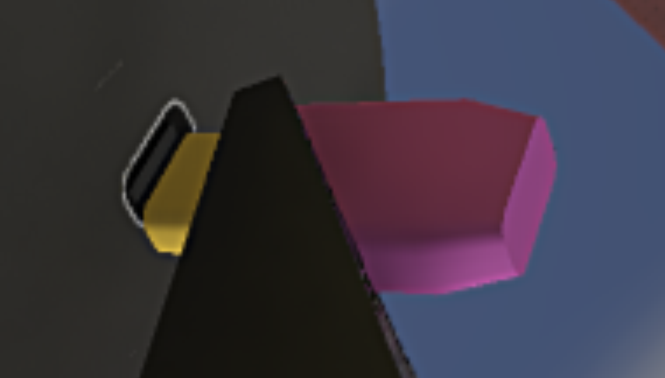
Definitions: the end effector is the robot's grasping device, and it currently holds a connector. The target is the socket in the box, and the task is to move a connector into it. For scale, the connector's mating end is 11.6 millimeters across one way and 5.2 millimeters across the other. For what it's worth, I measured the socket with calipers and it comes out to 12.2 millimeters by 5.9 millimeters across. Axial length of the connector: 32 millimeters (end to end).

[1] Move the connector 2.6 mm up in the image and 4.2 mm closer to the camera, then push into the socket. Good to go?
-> No. That move goes the wrong way. Shift the connector 2.6 mm up in the image and 4.2 mm farther from the camera. Then guide it straight in.
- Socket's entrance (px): (160, 163)
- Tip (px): (175, 191)
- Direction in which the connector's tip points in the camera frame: [-0.82, 0.01, 0.57]
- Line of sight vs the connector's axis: 56.2°

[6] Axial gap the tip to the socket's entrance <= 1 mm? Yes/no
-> No
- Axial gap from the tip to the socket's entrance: 4.6 mm
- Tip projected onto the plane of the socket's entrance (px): (132, 190)
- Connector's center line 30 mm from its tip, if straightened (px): (505, 202)
